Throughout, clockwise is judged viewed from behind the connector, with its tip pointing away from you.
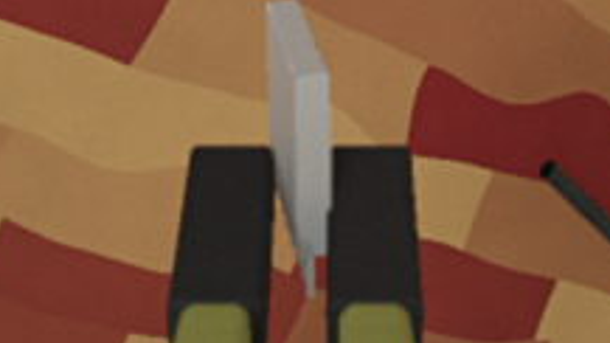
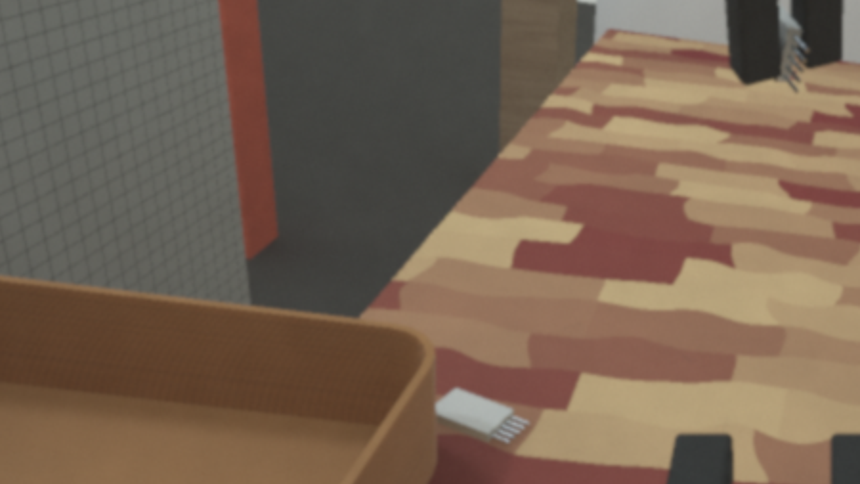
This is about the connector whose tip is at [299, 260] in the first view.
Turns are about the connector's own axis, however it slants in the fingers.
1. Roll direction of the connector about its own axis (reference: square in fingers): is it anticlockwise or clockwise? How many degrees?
15 deg anticlockwise
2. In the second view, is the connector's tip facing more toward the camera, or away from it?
toward
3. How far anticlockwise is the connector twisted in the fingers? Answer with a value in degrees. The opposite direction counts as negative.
15
